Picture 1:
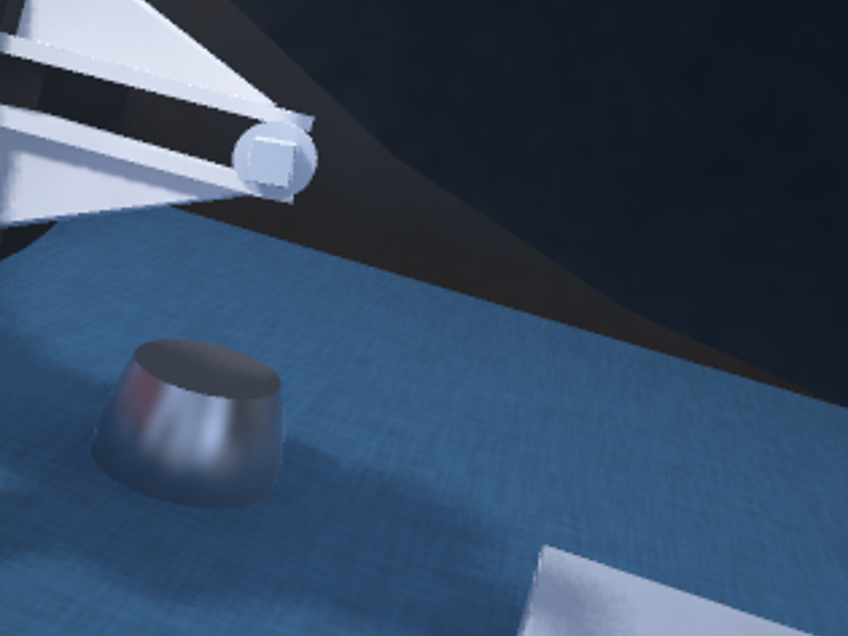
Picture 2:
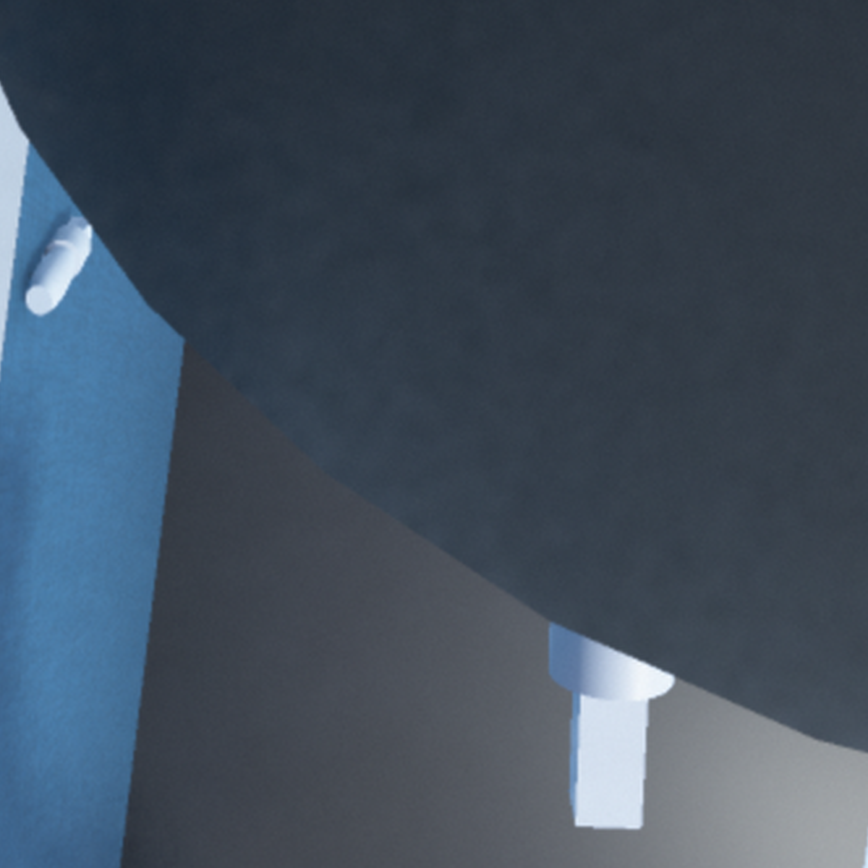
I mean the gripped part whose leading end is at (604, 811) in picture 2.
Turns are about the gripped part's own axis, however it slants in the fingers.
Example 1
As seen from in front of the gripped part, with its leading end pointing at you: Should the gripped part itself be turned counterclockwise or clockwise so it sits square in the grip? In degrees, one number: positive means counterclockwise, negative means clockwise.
-5
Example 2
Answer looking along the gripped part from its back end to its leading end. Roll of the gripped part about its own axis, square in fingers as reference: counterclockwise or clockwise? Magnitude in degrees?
5 degrees clockwise
